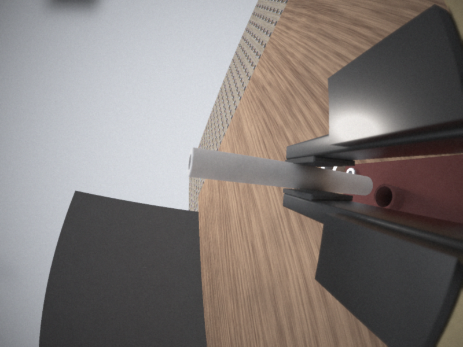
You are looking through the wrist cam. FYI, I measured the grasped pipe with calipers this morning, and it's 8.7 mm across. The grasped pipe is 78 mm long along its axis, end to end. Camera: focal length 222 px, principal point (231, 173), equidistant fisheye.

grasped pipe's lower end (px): (365, 185)
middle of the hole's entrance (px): (383, 196)
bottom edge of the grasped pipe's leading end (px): (363, 195)
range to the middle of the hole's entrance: 10.3 cm
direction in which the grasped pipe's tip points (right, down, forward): [0.94, 0.12, 0.32]
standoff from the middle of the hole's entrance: 1.3 mm
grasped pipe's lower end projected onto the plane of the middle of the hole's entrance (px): (367, 186)
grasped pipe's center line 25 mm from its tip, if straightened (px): (329, 176)

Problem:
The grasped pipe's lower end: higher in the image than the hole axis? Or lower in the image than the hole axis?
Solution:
higher

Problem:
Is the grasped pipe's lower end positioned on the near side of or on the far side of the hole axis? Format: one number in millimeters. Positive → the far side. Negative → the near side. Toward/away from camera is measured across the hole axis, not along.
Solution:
10.6

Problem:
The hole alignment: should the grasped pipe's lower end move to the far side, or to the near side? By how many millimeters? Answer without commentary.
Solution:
10.6 mm to the near side

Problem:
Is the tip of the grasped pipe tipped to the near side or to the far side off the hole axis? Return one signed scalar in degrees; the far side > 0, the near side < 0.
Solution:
-1

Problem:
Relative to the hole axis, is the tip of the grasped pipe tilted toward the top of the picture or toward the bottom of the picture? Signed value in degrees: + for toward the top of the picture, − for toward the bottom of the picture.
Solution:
4

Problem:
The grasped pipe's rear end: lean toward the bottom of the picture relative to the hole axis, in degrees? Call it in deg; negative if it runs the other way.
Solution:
4
